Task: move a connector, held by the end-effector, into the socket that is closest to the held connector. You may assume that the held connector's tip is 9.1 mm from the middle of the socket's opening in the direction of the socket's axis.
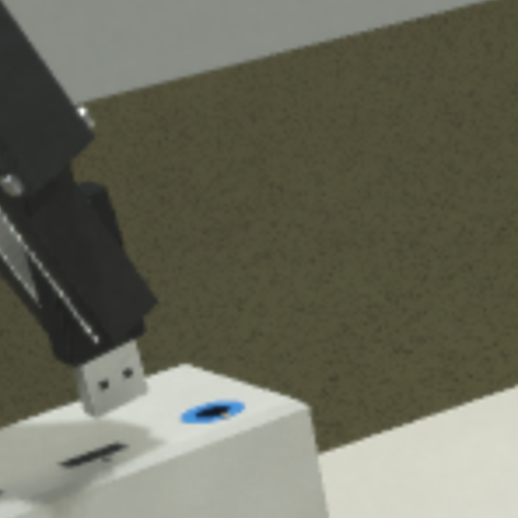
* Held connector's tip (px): [117, 403]
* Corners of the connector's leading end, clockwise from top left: [84, 414], [137, 387], [149, 392], [96, 420]
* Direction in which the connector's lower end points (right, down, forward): [0.20, 0.93, 0.31]
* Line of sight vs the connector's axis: 66.0°
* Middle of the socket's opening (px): [93, 455]
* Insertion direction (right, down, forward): [0.16, 0.97, 0.18]
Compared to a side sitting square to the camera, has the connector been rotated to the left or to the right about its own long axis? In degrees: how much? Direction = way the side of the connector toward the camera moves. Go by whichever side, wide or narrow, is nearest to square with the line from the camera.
25.5° right
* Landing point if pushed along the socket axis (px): [126, 449]
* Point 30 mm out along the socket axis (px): [62, 303]
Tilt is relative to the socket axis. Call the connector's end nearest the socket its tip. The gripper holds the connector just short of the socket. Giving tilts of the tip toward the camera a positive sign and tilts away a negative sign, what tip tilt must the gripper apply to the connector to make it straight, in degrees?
+7.5°
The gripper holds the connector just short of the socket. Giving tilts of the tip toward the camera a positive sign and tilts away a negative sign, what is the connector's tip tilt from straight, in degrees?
-7.5°
